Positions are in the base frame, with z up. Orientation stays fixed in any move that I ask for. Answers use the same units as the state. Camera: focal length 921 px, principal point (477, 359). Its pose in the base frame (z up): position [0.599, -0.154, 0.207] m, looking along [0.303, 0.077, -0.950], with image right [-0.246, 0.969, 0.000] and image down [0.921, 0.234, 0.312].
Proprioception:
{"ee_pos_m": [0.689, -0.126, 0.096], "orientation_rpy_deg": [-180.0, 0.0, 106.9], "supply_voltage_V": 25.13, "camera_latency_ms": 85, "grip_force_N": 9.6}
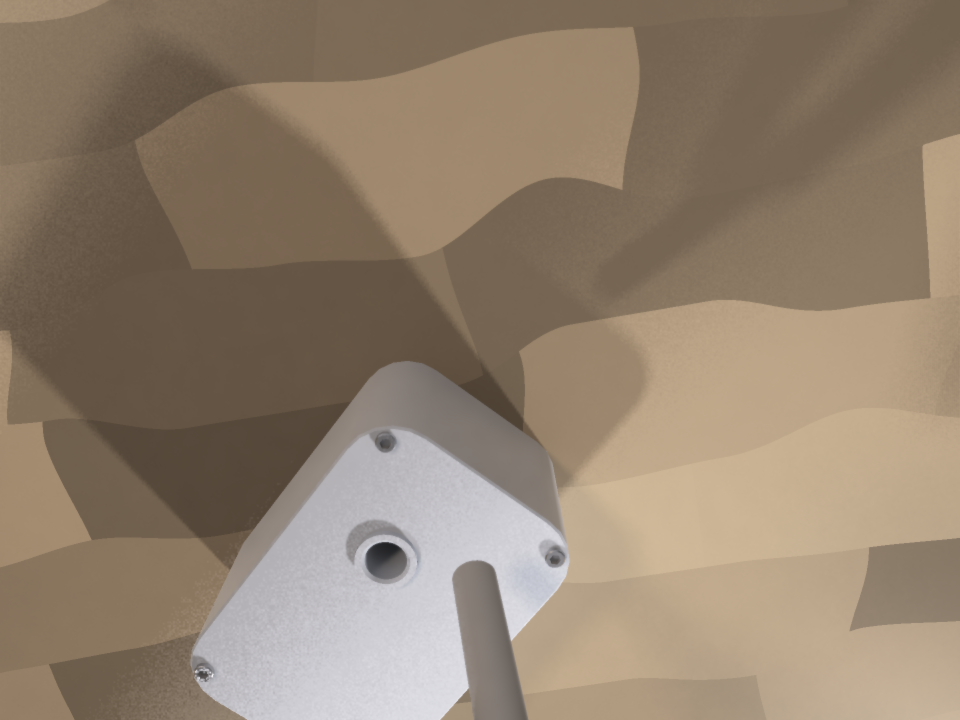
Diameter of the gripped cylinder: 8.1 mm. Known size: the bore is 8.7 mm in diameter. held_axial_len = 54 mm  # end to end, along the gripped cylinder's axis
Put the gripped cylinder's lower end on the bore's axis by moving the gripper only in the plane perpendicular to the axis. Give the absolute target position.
[0.701, -0.142, 0.096]
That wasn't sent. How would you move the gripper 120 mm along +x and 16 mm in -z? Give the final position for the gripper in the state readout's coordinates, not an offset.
[0.809, -0.126, 0.080]
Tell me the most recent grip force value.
9.6 N
